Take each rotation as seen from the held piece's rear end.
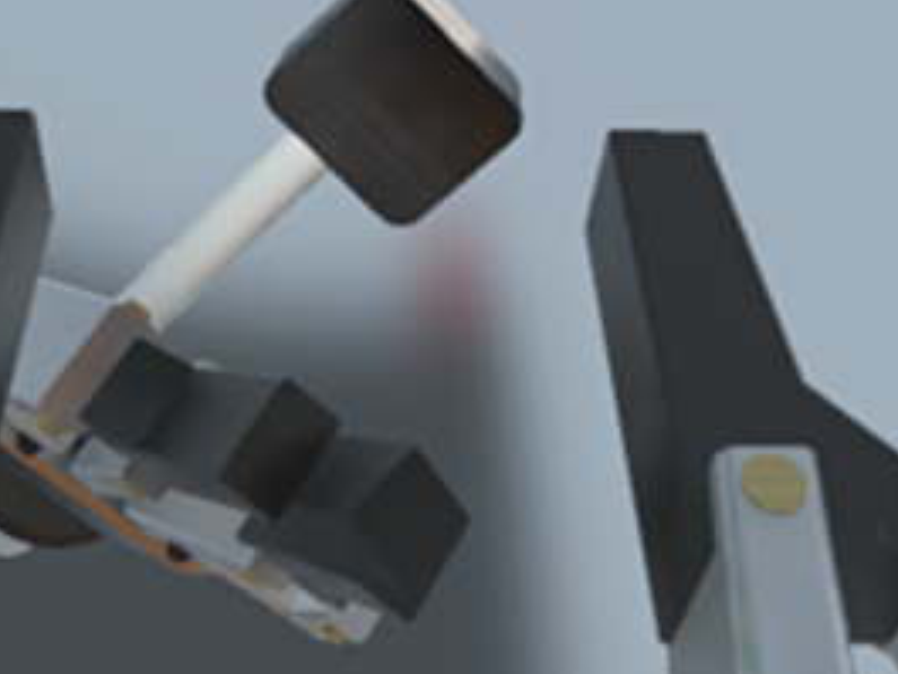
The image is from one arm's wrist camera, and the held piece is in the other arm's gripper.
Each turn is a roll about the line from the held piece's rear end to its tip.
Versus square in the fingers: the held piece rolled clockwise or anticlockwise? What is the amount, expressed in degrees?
anticlockwise, 14 degrees

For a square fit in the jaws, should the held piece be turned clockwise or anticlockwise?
clockwise

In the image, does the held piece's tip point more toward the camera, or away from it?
toward
